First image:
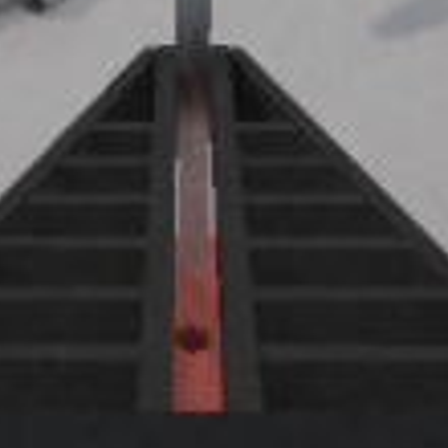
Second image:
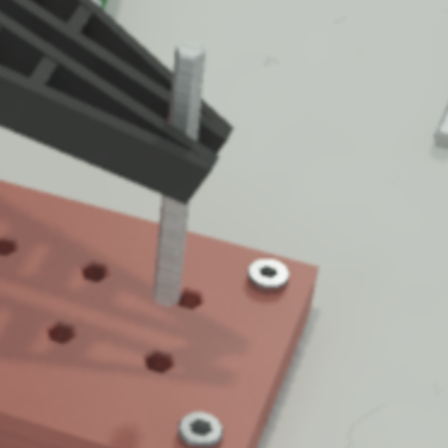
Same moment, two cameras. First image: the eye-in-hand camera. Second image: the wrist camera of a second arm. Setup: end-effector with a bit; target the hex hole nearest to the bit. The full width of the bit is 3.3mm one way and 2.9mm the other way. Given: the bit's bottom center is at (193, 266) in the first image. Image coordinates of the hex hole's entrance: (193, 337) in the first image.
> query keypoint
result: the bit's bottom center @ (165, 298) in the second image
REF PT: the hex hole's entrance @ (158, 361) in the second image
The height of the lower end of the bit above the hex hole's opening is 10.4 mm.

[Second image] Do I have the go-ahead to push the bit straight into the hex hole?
Yes. It's lined up and straight, so guide it straight in.
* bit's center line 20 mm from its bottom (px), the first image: (193, 111)
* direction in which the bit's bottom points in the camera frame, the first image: [0.01, 0.79, 0.61]
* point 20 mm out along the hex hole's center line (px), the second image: (172, 236)
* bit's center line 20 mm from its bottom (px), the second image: (179, 163)
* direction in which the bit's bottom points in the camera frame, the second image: [-0.01, 0.75, 0.66]
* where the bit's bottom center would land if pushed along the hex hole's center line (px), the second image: (158, 361)
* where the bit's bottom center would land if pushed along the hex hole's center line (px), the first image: (193, 337)
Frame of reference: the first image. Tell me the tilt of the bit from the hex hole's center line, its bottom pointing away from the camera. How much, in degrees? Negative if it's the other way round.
0
